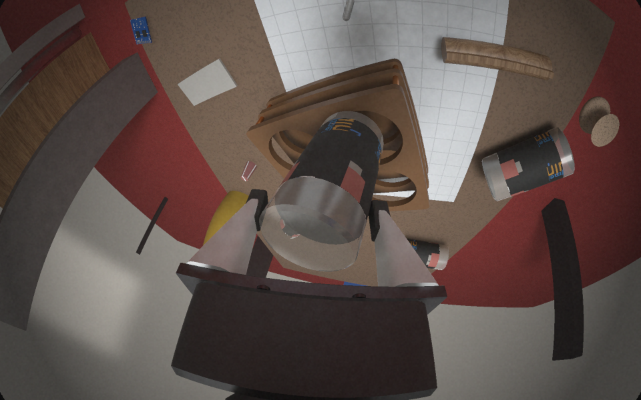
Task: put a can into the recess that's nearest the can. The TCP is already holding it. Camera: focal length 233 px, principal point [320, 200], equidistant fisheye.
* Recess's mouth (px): [365, 141]
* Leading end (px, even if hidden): [351, 139]
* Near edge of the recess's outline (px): [372, 111]
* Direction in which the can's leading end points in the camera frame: [0.31, -0.68, 0.67]
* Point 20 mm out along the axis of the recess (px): [362, 158]
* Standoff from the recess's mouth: 0.7 cm
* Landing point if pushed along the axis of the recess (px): [352, 134]
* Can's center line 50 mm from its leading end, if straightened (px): [339, 189]

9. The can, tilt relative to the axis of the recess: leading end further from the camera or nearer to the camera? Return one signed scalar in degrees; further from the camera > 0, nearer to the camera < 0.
12

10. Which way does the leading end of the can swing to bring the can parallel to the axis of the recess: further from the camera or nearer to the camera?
Nearer

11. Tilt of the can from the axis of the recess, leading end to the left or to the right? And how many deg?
Right, 5 degrees

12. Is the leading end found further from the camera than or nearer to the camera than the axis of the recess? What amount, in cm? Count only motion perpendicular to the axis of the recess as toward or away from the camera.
Nearer, 0.4 cm

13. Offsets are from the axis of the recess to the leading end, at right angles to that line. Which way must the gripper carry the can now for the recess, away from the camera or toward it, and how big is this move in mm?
Away from the camera, 4 mm.

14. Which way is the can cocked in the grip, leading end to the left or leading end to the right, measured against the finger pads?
Right
